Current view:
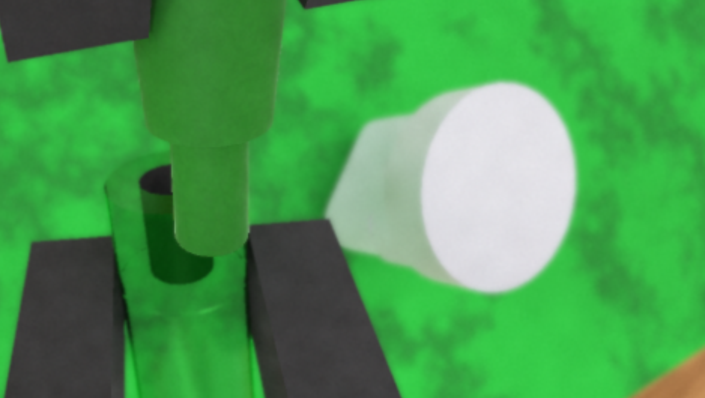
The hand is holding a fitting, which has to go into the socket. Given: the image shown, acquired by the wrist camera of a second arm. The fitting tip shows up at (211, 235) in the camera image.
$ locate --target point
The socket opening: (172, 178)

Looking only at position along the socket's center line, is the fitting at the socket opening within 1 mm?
yes
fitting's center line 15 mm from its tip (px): (208, 116)
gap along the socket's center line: 0.4 mm
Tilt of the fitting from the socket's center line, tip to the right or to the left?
left
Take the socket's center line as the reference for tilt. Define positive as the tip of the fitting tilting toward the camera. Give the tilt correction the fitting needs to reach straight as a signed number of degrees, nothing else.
2
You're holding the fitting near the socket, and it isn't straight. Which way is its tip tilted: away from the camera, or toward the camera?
away
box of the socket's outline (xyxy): [138, 163, 206, 195]
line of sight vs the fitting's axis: 56°
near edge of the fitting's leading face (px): (214, 256)
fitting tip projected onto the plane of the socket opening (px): (211, 238)
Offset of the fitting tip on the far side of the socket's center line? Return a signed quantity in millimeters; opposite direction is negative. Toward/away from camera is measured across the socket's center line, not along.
-16.2
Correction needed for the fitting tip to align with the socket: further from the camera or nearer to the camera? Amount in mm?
16.2 mm further
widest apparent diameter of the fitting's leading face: 69 px
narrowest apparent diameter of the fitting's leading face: 39 px
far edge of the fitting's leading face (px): (208, 217)
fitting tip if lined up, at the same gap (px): (172, 176)
